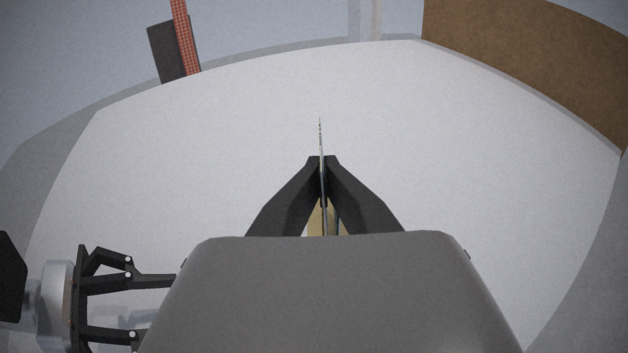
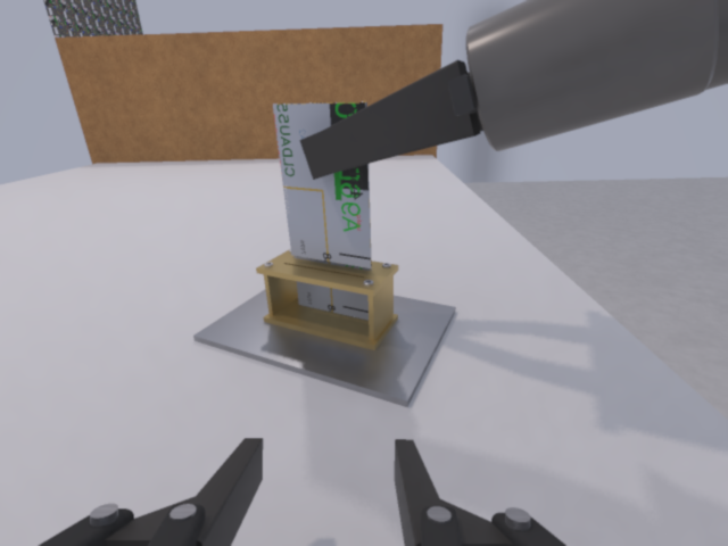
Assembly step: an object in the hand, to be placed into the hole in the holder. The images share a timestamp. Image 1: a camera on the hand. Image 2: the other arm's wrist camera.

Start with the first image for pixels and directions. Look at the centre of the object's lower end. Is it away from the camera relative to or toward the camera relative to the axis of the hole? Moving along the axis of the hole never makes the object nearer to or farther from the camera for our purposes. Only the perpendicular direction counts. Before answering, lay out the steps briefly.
The first image: lower end at (327, 231), hole at (323, 231)
The second image: lower end at (329, 261), hole at (322, 269)
Let g be the gap along the axis, d the offset away from the first image's camera, and s the offset to the right in the first image
s ≈ 3.3 mm
In the first image it looks -0.3 mm out along the axis: 0.59 g + 0.81 d - 0.01 s = -0.3
In the second image it looks 4.6 mm out along the axis: 0.92 g + 0.22 d + 0.33 s = 4.6
Solving: g = 4.7 mm, d = -3.8 mm
So: Toward

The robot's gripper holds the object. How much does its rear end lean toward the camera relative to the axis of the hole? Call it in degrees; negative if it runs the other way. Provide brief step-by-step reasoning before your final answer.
If it were straight, the object would be seen about 36° from end-on
It's seen about 35° from end-on
Its rear end leans 36 - 35 = 1° toward the camera, so its lower end points away from the camera
So: 1

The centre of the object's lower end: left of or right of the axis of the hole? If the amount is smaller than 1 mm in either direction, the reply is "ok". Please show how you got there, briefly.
Lower end at (327, 231), hole at (323, 231)
Gap along the axis ≈ 4.7 mm
Pushed straight in, it lands at (327, 235)
Its miss has a component of 4.1 px right
Scale that way ≈ 1.25 px/mm
Offset = 4.1 / 1.25 = 3.3 mm
So: Right
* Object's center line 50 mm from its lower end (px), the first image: (323, 186)
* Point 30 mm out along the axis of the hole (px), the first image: (322, 207)
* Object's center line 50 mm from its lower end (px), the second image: (323, 176)
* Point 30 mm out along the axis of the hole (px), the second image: (318, 220)
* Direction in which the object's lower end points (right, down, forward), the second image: [0.04, 0.90, 0.43]
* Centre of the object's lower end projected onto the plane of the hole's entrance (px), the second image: (330, 268)

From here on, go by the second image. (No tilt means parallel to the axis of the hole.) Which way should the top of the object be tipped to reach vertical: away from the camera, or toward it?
away

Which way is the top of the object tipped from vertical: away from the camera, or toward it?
toward
